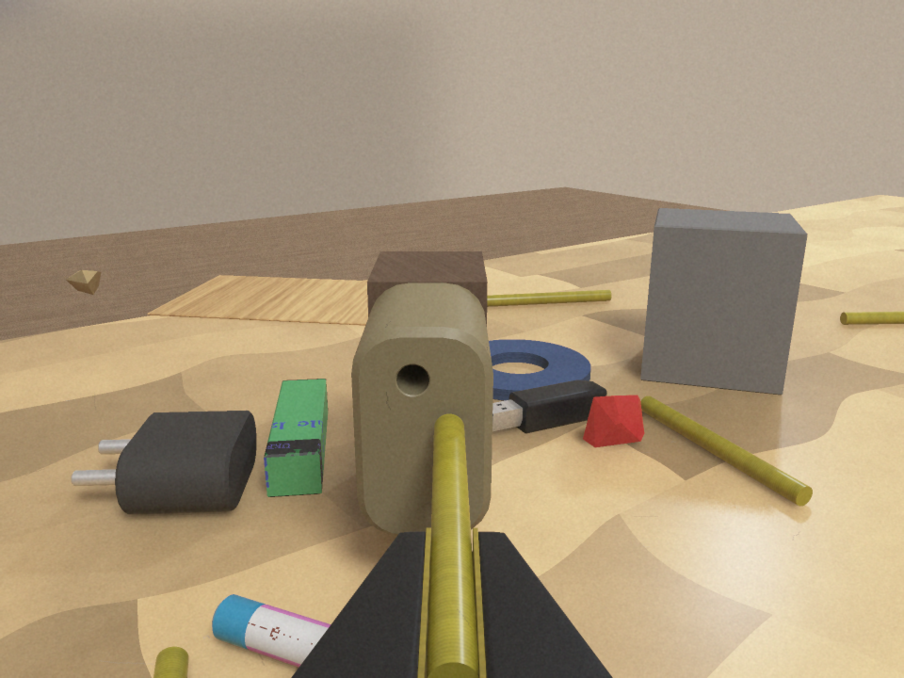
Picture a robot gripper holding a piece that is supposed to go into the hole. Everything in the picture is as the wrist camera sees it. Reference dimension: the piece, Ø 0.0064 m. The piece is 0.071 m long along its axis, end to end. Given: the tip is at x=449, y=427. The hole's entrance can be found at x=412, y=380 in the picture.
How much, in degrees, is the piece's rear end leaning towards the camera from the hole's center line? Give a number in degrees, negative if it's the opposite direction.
+0.9

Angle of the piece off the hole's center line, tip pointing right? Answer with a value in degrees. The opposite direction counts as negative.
-0.5

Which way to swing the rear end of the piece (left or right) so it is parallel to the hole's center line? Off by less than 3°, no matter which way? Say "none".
none

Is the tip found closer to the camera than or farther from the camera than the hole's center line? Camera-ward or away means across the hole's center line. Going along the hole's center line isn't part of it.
Farther

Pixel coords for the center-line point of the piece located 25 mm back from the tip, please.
x=450, y=487

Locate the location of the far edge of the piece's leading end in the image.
x=448, y=441

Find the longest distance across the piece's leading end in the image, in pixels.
30

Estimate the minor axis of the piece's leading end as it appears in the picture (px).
27

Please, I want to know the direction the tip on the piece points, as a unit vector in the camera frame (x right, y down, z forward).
[-0.01, -0.31, 0.95]

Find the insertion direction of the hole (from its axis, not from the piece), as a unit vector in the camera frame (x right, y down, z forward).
[0.00, -0.32, 0.95]

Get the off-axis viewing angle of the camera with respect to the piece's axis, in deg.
24.8

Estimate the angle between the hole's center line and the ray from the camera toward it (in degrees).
22.2

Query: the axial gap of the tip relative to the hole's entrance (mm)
1.5

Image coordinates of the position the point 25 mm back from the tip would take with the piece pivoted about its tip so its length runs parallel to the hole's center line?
x=448, y=488

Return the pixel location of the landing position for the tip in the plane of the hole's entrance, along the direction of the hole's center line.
x=449, y=424

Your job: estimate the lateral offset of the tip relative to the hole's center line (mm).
12.6
